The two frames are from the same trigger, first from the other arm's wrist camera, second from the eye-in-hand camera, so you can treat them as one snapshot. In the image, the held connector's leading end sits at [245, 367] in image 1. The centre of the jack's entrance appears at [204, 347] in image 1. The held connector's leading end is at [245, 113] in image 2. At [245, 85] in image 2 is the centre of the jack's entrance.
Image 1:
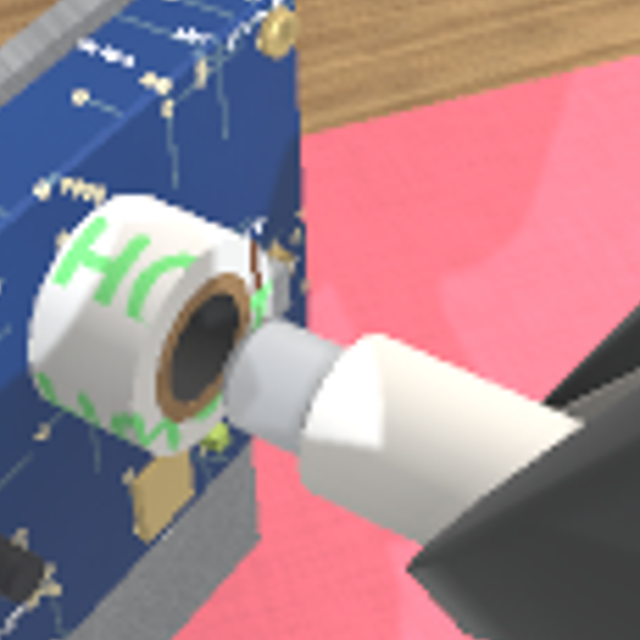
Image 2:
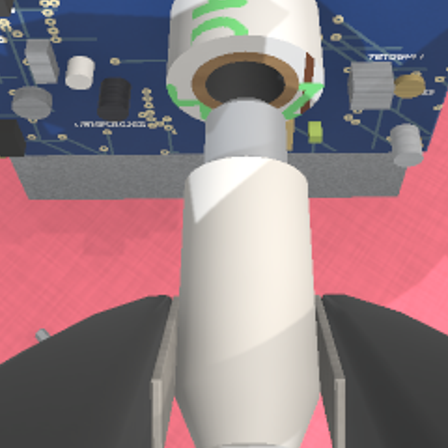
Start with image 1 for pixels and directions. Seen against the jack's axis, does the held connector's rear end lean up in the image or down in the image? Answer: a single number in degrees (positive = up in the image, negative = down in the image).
-0.2
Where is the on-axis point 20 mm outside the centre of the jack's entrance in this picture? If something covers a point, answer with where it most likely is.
[349, 414]
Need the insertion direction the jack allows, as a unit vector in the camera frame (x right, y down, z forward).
[-0.84, -0.37, 0.40]
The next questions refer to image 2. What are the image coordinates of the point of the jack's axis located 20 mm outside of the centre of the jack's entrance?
[246, 189]
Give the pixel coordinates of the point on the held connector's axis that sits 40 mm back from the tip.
[247, 358]
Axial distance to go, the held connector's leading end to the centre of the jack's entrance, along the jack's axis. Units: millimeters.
5.8 mm
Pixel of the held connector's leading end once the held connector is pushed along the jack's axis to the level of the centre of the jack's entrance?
[245, 85]
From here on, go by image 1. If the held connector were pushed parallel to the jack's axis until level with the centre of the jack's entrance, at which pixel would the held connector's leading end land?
[204, 348]
